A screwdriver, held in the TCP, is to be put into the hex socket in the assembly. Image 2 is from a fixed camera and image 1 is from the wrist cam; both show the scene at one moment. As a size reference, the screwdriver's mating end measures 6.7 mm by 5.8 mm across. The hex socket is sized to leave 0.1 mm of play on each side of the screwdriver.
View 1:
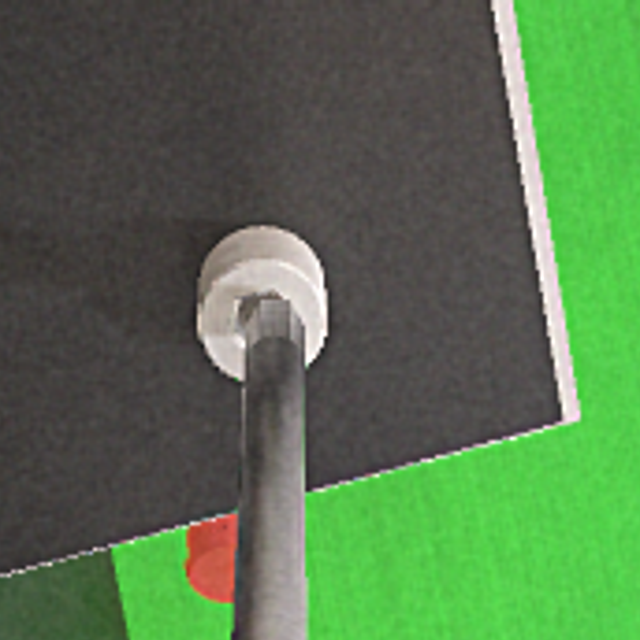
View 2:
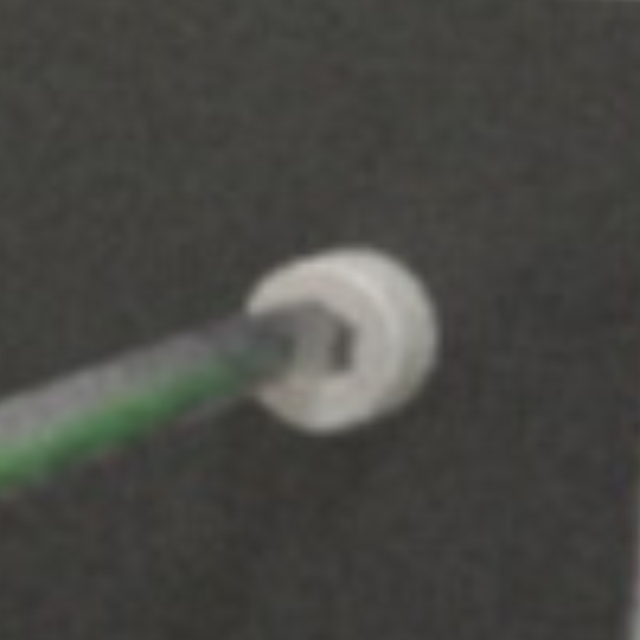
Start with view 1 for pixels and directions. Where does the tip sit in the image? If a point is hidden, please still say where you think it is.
x=275, y=323
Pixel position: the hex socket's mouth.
x=262, y=324
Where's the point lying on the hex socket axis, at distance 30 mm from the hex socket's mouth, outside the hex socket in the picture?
x=263, y=457
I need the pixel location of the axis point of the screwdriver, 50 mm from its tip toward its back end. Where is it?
x=270, y=570
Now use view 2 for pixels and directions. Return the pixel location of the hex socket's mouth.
x=318, y=348
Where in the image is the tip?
x=304, y=331
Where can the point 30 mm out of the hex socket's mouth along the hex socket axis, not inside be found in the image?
x=176, y=399
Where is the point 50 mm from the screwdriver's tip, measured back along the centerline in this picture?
x=49, y=433
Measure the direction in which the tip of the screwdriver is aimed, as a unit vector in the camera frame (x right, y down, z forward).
[0.46, -0.24, 0.86]
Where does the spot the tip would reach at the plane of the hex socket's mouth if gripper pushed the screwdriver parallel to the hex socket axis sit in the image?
x=313, y=328
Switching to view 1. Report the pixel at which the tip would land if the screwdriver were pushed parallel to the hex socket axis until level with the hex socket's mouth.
x=274, y=315
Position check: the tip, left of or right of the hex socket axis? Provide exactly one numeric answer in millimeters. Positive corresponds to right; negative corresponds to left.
1.5
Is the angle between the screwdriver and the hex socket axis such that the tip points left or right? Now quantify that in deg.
Right, 1°
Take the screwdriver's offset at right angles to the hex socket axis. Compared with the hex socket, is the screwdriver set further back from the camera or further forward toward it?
Further forward
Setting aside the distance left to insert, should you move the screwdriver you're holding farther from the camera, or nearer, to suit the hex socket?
Farther
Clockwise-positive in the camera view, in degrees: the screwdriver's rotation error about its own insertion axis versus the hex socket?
16°
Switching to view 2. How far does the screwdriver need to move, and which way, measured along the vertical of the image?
1.8 mm toward the bottom
